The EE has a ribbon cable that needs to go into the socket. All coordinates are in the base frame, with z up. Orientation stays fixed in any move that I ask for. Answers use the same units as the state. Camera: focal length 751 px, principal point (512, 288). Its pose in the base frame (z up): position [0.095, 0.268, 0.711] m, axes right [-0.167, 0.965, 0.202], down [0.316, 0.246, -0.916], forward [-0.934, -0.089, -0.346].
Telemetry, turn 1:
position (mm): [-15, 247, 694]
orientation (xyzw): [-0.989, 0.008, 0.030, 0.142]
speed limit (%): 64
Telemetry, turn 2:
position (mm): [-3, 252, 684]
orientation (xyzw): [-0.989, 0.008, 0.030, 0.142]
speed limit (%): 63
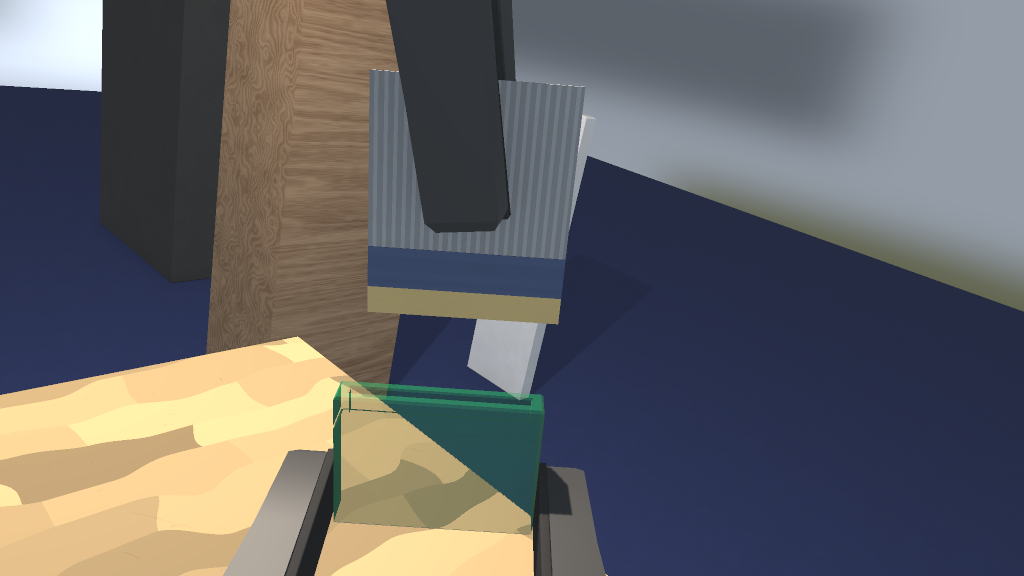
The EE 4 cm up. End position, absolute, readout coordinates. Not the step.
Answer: [-3, 252, 724]

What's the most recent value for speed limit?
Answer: 63%

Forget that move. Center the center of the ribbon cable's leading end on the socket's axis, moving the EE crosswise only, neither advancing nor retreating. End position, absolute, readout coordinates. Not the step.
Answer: [-8, 248, 684]

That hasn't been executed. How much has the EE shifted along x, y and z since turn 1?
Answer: [12, 5, -10]
